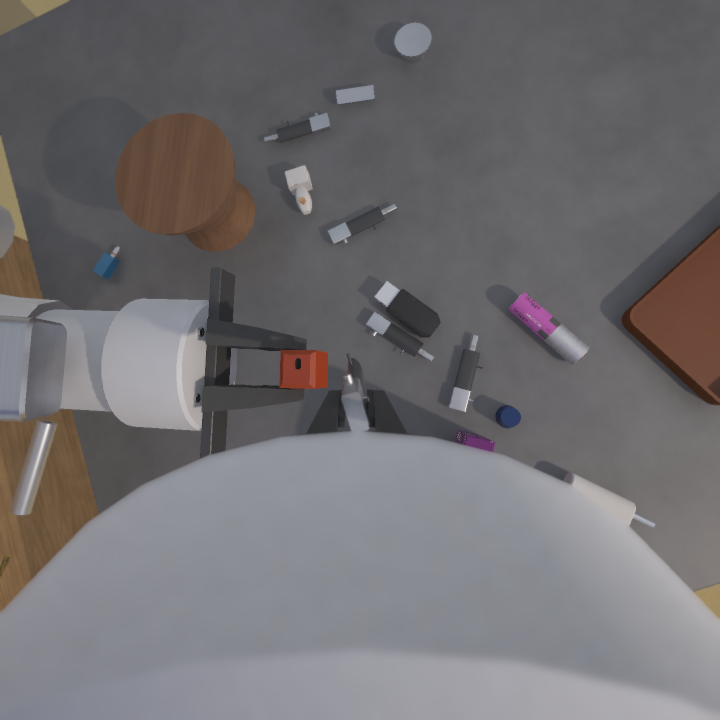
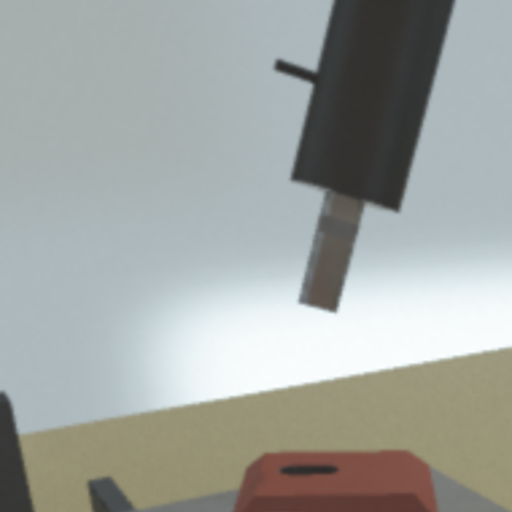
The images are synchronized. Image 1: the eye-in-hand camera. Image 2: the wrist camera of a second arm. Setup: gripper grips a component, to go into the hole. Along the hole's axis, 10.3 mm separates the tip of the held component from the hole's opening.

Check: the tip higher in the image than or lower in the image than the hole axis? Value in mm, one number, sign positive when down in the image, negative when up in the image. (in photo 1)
+0.8
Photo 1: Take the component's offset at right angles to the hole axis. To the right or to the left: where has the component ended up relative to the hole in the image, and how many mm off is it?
To the right, 30.3 mm
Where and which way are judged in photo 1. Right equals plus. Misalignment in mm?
30.3 mm
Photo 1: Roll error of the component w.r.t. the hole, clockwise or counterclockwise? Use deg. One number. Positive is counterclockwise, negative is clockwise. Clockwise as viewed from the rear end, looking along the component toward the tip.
+16
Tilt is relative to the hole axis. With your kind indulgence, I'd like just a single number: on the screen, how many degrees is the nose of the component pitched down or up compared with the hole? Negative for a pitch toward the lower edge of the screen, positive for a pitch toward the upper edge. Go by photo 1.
+16°
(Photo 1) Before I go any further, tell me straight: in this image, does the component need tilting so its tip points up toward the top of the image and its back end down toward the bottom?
No
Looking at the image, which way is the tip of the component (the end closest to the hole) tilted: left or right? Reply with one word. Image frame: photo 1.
left
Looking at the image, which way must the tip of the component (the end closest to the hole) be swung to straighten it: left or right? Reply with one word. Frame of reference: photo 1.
right
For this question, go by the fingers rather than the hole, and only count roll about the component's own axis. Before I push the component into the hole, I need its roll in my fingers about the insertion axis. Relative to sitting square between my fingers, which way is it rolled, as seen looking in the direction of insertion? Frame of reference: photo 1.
Counterclockwise
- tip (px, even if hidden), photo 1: [355, 364]
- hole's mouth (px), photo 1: [297, 363]
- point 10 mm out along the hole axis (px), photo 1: [292, 363]
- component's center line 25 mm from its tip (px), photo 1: [355, 380]
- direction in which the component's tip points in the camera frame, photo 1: [0.00, -0.23, 0.97]
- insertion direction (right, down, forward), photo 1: [0.15, 0.05, 0.99]
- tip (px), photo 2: [317, 308]
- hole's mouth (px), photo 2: [308, 469]
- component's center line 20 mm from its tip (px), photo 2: [360, 136]
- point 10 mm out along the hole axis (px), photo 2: [305, 367]
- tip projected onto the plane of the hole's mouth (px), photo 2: [319, 394]
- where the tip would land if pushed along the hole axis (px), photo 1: [359, 365]
